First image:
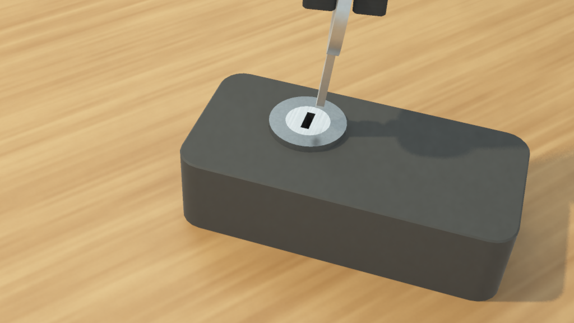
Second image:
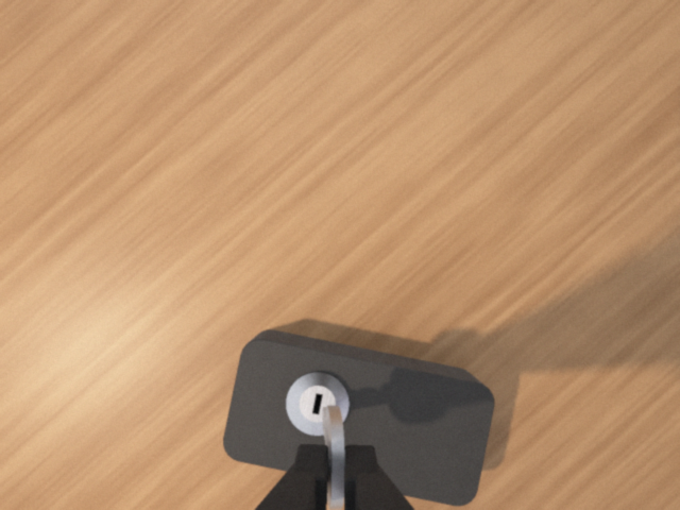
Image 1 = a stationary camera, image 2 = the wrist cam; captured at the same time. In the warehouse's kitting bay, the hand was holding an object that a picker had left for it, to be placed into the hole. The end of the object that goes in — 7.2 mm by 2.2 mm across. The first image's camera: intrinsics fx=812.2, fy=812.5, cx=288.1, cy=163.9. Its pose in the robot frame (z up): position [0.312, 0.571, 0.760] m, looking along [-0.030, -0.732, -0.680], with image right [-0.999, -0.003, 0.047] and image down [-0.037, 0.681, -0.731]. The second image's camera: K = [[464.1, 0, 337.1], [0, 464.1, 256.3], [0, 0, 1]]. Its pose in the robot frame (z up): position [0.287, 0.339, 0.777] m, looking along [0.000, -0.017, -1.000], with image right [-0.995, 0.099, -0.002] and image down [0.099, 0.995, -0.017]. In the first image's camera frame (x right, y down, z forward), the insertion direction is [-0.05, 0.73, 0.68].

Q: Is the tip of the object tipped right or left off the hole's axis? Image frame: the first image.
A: left
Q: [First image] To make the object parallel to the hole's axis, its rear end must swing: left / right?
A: left
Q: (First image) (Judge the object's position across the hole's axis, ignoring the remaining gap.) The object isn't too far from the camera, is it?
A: No, it isn't.
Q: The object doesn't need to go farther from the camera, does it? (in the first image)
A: Yes, it does.
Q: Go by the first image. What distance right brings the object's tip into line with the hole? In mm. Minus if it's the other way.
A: -2.9
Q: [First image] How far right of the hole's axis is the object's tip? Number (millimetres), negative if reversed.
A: +2.9
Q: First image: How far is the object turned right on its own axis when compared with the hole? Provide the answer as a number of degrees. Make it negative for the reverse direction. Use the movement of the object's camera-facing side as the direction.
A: +10.8
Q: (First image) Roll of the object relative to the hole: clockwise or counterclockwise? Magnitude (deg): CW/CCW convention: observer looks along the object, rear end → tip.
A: 10.8° counterclockwise
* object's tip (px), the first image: (319, 106)
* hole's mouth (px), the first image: (308, 120)
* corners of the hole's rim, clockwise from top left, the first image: (307, 112), (315, 113), (308, 129), (300, 127)
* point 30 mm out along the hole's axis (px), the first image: (315, 34)
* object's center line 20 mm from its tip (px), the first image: (331, 49)
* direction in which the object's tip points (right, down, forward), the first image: [-0.14, 0.71, 0.69]
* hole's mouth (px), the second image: (317, 403)
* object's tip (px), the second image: (325, 412)
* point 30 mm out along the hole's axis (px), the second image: (312, 434)
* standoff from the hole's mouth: 6.6 mm
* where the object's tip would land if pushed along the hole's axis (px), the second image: (325, 406)
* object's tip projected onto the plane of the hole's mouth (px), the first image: (317, 123)
